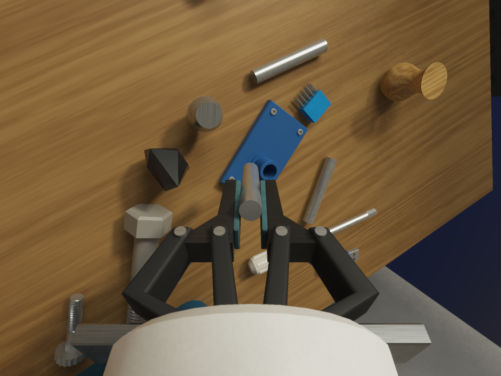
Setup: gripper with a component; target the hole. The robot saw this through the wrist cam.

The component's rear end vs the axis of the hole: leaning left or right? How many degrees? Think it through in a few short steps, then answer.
Tip at [250, 170]
50 mm back along its center line: [250, 204]
If it were straight, that would be at [291, 198]
The difference has a component of 37.8 px left
At about 2.15 px/mm, that's 37.8 / 2.15 = 17.6 mm
Its rear end leans asin(17.6 / 50) = 21° that way, so its tip points right
Answer: left, 21°
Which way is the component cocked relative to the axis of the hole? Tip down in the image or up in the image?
up
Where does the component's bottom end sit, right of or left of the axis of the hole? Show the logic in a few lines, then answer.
Tip at [250, 170], hole at [269, 171]
Gap along the axis ≈ 18.2 mm
Pushed straight in, it lands at [240, 163]
Its miss has a component of 29.6 px left
Scale that way ≈ 1.41 px/mm
Offset = 29.6 / 1.41 = 21.0 mm
Answer: left
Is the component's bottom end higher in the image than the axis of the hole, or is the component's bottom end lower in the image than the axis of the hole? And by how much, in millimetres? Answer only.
higher, 7.7 mm
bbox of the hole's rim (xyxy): [263, 164, 276, 178]
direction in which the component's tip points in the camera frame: [0.00, -0.35, 0.94]
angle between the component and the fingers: 24°
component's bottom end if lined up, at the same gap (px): [282, 178]
